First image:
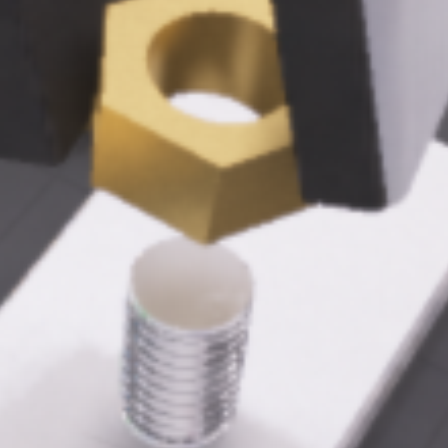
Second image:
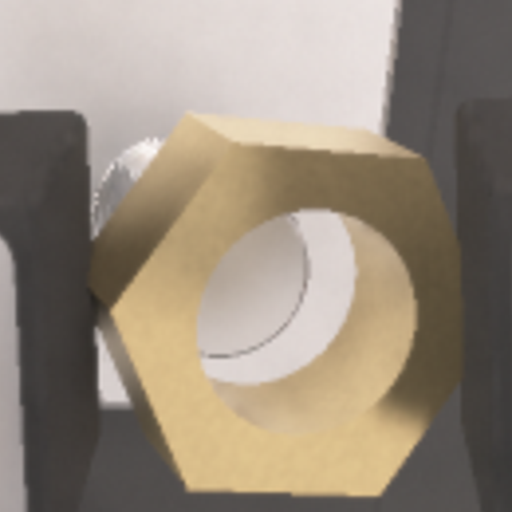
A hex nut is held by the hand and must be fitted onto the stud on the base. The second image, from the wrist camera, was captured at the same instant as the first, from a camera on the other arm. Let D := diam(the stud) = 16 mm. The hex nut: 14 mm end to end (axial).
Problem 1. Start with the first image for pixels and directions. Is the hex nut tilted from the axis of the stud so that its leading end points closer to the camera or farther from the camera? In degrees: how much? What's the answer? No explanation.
0°
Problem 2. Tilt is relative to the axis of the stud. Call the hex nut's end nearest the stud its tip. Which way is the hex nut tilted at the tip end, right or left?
Left
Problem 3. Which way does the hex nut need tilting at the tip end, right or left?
Right
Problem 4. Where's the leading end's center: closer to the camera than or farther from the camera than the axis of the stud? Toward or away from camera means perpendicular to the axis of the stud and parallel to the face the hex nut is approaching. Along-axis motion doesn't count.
Farther
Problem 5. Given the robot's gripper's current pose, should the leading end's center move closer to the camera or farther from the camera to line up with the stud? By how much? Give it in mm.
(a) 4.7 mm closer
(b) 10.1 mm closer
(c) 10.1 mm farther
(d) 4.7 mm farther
a
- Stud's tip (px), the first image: (191, 282)
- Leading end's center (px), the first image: (204, 147)
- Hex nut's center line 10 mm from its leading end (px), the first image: (217, 88)
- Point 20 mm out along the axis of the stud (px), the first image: (204, 171)
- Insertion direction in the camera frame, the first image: [-0.02, 0.65, 0.76]
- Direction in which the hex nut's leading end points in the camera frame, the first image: [-0.07, 0.64, 0.77]
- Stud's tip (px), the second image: (225, 274)
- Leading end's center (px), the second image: (255, 280)
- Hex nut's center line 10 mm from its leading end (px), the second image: (293, 311)
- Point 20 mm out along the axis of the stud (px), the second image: (279, 336)
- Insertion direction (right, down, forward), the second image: [-0.25, -0.15, 0.96]
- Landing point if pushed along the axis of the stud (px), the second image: (205, 226)
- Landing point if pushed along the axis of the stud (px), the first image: (192, 252)
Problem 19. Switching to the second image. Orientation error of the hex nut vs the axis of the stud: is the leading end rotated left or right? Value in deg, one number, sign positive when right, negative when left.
-3
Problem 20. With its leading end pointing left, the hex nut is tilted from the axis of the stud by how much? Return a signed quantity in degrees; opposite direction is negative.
3
